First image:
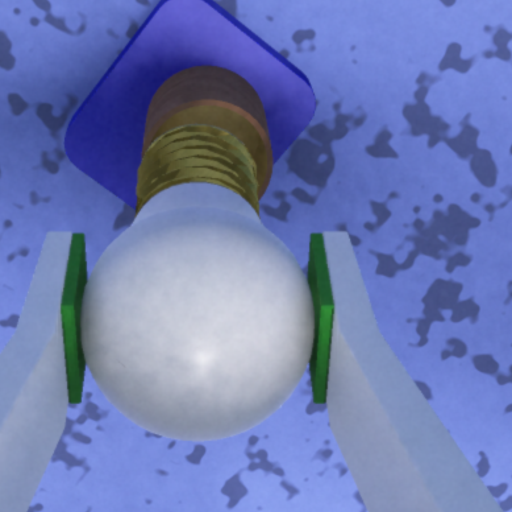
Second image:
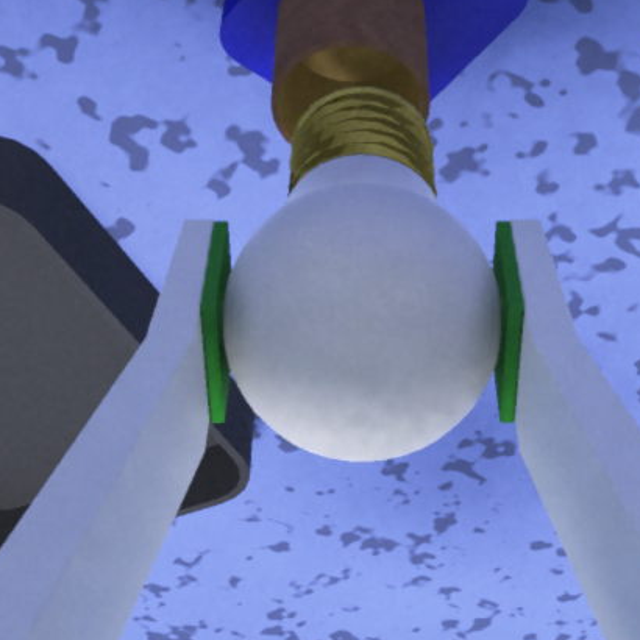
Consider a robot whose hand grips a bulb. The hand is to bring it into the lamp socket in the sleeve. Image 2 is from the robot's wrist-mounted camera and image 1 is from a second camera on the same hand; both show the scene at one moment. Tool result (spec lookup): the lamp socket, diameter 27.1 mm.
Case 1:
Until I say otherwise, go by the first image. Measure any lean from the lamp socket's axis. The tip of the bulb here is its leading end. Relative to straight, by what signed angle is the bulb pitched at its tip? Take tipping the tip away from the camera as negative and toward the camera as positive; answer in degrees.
+10°

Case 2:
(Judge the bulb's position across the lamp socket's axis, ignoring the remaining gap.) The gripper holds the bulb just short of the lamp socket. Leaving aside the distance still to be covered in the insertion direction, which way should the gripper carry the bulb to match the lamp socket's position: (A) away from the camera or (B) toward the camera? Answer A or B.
A

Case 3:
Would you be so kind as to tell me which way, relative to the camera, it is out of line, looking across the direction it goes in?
Toward the camera

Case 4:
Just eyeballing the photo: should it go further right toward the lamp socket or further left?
It should go further right.

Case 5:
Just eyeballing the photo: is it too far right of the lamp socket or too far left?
It's too far left.

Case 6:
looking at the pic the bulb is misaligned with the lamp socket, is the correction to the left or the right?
to the right
